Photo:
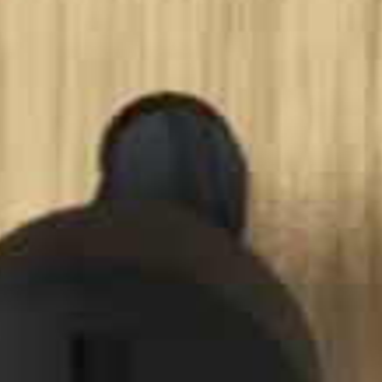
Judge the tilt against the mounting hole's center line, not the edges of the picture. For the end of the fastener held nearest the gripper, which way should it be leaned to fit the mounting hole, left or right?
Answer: right
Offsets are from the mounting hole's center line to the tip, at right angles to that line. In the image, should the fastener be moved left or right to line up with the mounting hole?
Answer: Left
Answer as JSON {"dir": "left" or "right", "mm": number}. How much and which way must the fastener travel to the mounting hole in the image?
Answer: {"dir": "left", "mm": 1.3}
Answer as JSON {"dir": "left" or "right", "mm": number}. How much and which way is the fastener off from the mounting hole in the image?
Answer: {"dir": "right", "mm": 1.3}
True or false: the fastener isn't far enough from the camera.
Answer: True
